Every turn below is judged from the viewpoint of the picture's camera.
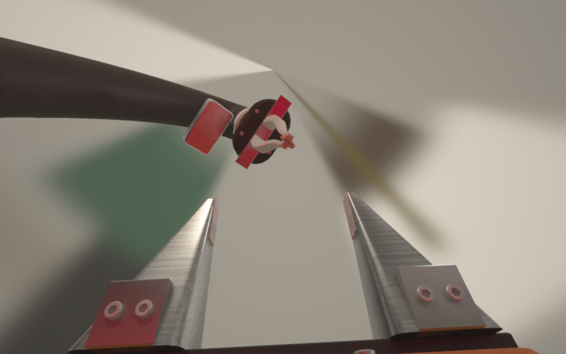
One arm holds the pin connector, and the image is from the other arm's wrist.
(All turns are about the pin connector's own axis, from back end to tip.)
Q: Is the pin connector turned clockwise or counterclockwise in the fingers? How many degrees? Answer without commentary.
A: Clockwise, 19 degrees

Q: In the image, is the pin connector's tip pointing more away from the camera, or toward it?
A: Toward

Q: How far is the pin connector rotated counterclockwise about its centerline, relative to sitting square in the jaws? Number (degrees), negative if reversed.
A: -19
